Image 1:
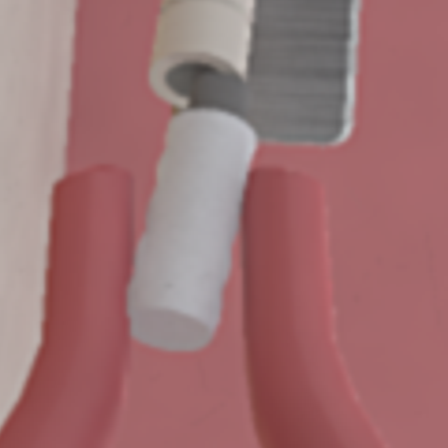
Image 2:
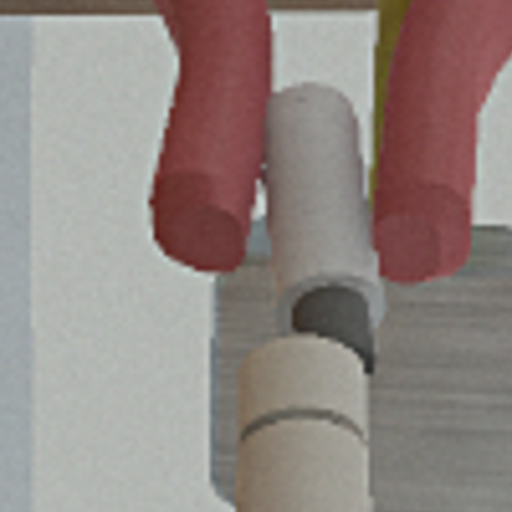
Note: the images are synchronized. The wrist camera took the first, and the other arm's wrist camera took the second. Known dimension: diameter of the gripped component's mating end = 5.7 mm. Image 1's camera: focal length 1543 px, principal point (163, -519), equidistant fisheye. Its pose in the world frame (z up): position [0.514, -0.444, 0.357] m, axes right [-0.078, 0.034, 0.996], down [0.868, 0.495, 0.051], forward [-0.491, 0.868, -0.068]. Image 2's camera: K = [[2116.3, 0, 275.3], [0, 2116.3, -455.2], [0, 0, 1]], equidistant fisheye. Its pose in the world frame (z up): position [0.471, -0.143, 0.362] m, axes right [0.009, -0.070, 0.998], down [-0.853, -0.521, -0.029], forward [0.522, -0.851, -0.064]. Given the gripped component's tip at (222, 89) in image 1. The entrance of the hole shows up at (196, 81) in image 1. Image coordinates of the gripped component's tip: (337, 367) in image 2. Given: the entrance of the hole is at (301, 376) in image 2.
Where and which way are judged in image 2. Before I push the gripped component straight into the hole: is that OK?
Not yet. Tilt the gripped component's back end 4 deg right, pivoting on its tip. Move the gripped component 2.5 mm left. Then slide it straight in.
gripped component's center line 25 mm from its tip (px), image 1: (170, 312)
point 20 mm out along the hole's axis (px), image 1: (169, 255)
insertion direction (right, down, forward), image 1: [0.13, -0.48, 0.87]
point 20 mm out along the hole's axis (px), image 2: (299, 184)
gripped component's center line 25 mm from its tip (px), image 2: (308, 131)
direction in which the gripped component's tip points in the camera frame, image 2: [0.07, 0.47, -0.88]
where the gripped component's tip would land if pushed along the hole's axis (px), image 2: (337, 374)
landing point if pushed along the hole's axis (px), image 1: (222, 84)
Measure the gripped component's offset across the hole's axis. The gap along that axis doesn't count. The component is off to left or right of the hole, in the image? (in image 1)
Right
